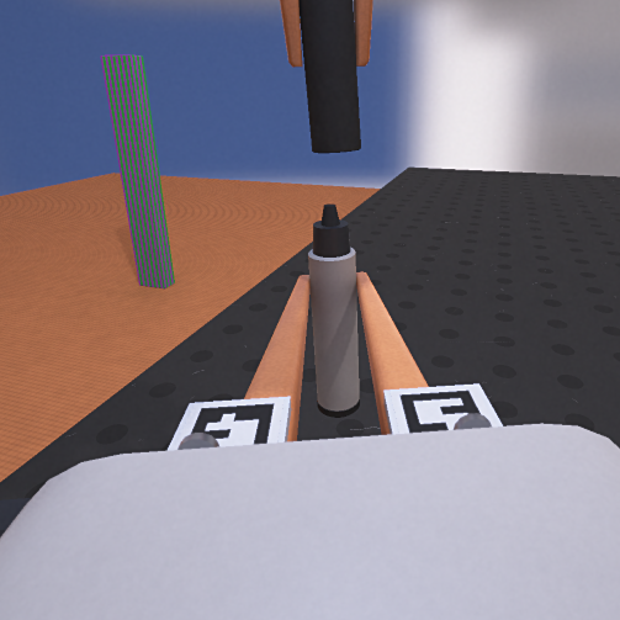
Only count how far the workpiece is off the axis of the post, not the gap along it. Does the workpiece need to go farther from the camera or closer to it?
Closer to the camera, by 8.1 mm.
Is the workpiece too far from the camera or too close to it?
Too far from the camera, by 8.1 mm.
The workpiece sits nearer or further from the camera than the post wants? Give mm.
Further, 8.1 mm.
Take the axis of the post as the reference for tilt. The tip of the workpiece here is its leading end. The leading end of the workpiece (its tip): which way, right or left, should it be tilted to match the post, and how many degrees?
Left, 2°
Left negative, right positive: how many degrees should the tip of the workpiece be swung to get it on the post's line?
-2°
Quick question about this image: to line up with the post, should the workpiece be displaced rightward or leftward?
It should be displaced leftward.
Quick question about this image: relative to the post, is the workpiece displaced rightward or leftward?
It's displaced rightward.
